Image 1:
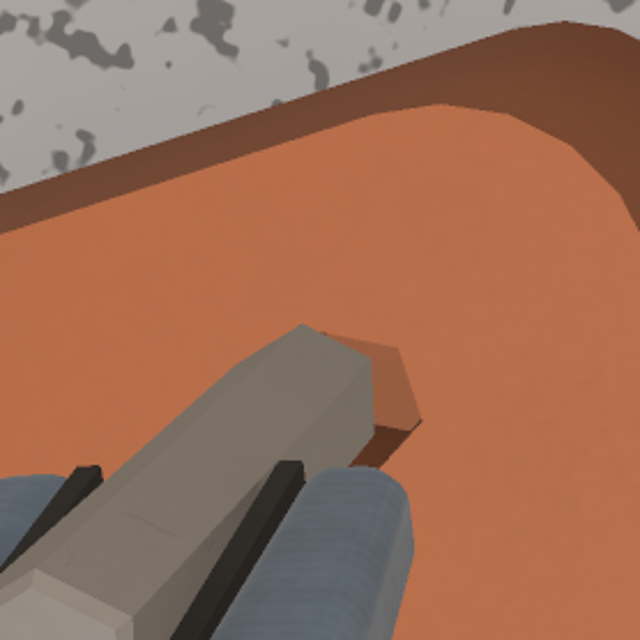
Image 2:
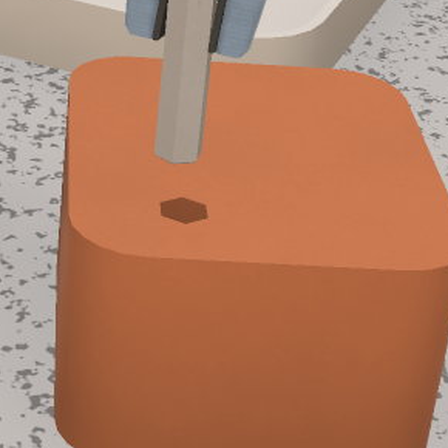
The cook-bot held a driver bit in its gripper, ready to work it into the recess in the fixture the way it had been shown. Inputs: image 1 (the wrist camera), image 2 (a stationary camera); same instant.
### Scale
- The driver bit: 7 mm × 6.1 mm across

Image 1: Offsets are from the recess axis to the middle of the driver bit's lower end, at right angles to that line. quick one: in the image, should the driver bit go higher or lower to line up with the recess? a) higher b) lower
b
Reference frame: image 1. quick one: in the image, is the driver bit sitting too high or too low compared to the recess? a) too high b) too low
a
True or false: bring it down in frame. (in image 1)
True
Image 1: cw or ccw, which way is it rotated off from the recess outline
cw
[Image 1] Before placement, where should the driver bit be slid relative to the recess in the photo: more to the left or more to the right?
It should be slid more to the left.
